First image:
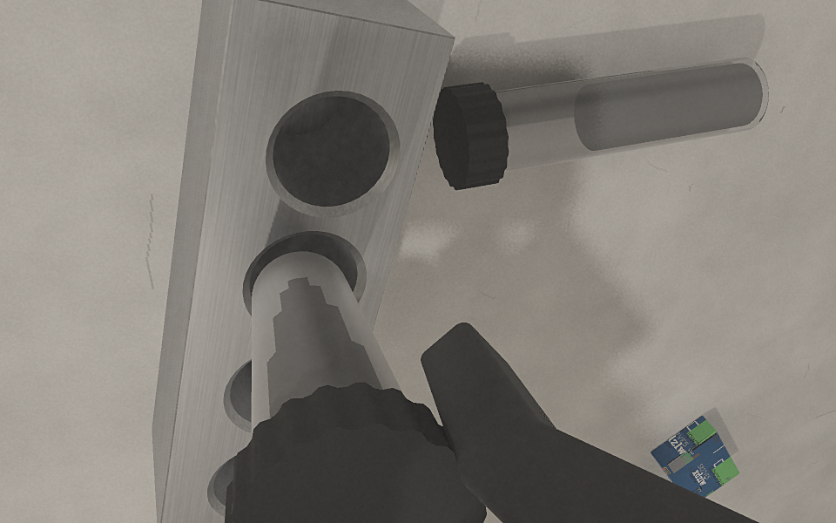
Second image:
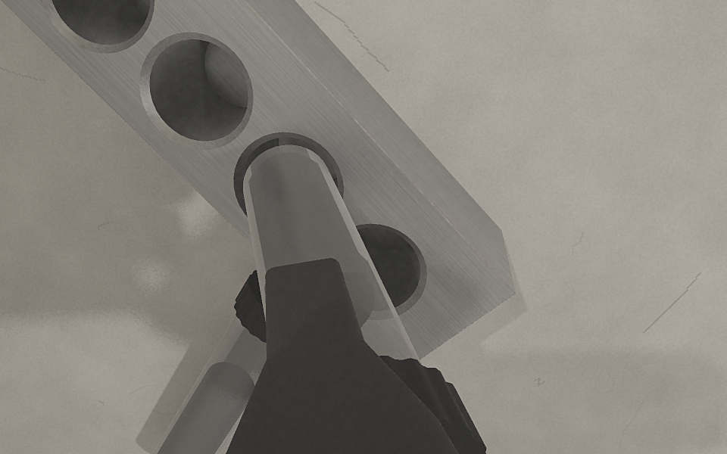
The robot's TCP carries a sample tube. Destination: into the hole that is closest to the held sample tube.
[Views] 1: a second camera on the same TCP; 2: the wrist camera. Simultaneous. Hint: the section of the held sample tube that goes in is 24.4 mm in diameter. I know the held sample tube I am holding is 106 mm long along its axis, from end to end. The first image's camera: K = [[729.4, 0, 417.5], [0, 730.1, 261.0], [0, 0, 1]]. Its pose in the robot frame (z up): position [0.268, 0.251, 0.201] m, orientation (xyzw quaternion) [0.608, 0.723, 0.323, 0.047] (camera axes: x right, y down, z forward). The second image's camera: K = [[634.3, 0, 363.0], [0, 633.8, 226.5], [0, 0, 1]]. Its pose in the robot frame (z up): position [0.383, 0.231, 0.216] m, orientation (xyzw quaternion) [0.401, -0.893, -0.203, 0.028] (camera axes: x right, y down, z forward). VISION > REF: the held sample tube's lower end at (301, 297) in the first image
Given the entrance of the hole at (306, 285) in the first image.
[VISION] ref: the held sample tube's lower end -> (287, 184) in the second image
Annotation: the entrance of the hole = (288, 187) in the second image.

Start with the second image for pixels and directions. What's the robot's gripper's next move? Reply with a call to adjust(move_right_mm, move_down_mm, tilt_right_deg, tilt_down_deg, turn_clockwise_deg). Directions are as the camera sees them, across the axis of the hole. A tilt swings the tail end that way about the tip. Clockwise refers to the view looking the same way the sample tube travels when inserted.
adjust(-0.7, 2.2, -20, -6, 0)
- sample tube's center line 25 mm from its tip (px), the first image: (308, 328)
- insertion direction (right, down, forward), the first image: [-0.33, -0.52, 0.79]
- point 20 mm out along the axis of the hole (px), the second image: (271, 212)
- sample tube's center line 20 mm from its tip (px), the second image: (297, 217)
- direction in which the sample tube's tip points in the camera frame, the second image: [-0.23, -0.47, 0.85]
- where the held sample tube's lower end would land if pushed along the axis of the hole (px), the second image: (290, 180)
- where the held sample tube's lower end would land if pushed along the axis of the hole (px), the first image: (298, 288)
